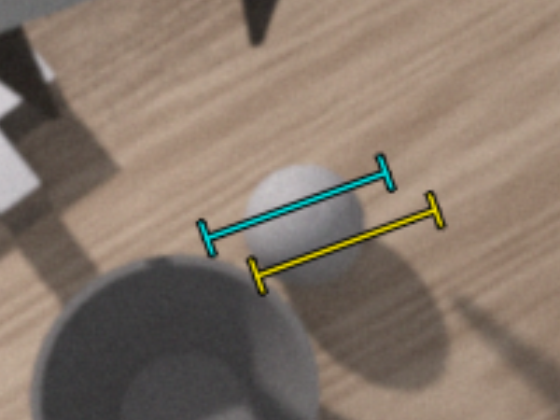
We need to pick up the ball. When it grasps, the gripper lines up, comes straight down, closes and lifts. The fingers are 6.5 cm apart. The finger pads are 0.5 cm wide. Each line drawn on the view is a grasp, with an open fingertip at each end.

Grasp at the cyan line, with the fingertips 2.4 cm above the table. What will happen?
It's held firmly, and lifts cleanly.
